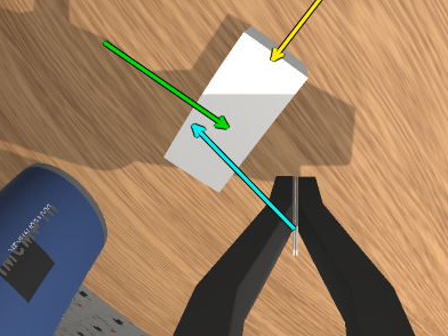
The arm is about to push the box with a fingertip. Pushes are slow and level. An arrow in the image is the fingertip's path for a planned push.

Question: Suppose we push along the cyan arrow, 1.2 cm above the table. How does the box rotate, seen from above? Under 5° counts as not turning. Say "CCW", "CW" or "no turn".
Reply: CW
